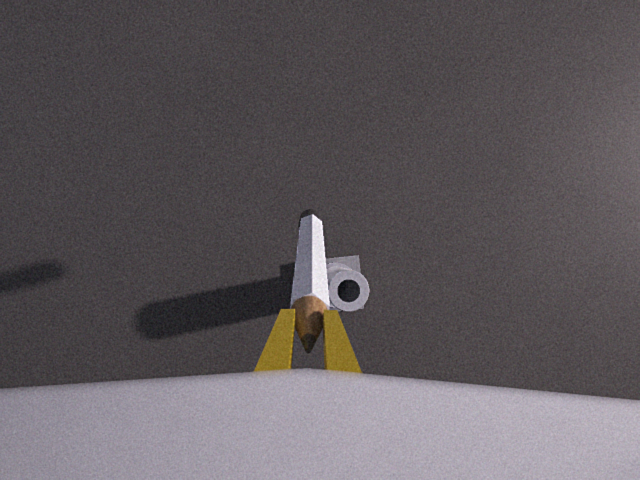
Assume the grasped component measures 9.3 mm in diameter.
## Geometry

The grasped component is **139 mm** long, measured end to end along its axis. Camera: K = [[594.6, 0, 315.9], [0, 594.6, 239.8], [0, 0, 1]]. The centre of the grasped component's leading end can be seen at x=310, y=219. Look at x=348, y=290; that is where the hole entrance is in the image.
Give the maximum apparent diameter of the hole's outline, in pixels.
23 px
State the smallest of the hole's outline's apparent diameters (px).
23 px
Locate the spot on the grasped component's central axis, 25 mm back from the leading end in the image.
x=310, y=231
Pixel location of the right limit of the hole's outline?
x=360, y=290
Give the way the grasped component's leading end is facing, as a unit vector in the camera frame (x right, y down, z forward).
[-0.01, -0.20, 0.98]
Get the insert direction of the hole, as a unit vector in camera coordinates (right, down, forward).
[-0.11, 0.01, 0.99]
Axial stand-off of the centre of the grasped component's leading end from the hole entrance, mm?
Unclear when looking along the axis: about 0 to 20 mm. A side view would settle it.
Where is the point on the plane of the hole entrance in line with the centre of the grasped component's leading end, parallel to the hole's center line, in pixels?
x=307, y=221
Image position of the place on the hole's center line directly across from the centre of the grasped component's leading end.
x=354, y=293
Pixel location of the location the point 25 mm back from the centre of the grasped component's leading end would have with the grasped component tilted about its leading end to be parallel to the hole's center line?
x=317, y=216
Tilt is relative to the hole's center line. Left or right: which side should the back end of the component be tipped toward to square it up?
Right
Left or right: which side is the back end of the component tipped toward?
Left
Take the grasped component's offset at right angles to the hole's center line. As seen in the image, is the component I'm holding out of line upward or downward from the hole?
upward
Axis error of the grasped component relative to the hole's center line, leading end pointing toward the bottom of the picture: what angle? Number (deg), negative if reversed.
-12
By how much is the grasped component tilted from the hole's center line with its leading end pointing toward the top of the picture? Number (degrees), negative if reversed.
12
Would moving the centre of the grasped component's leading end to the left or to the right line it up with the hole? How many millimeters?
Right, 18.0 mm
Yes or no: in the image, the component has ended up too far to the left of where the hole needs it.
Yes
